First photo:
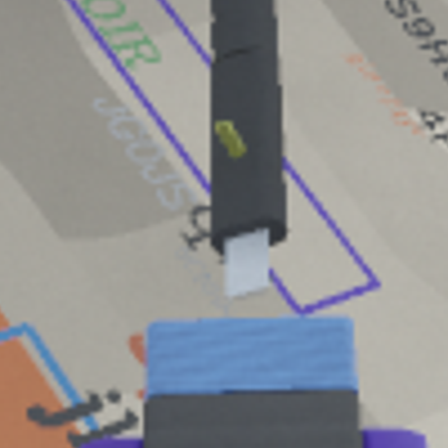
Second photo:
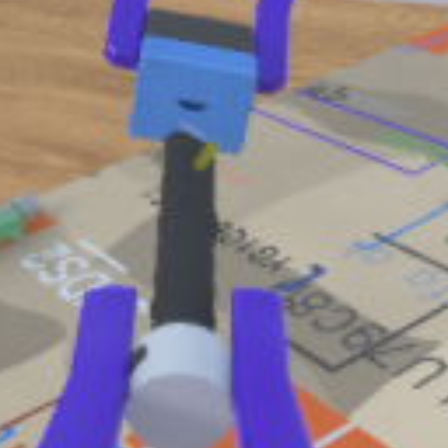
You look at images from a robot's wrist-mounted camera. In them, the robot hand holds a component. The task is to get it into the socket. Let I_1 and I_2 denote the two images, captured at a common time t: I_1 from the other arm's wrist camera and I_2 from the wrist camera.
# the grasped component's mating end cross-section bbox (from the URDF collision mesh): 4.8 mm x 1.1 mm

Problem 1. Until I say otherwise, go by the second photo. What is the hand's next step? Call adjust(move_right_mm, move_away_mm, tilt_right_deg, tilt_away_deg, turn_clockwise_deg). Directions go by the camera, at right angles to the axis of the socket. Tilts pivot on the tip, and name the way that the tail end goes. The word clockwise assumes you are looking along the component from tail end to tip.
adjust(0.0, 0.1, 0, 0, -21)
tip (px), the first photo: (250, 294)
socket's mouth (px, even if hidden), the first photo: (251, 364)
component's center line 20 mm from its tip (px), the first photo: (247, 157)
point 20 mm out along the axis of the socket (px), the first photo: (248, 218)
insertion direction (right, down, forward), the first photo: [0.06, 0.81, -0.59]
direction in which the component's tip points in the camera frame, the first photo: [0.06, 0.81, -0.59]
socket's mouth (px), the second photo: (192, 106)
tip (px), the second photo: (191, 128)
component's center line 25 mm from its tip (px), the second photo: (188, 200)
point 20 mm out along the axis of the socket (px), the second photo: (190, 158)
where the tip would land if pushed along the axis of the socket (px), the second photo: (192, 105)
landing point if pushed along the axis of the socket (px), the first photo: (252, 364)
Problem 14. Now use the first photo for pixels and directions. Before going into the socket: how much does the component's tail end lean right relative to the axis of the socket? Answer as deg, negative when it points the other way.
0
